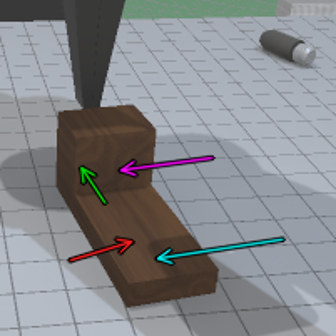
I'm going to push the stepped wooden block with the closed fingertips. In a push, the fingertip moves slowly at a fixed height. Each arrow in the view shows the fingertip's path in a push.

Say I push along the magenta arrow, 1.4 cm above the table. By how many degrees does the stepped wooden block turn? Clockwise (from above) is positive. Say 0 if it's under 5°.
-14
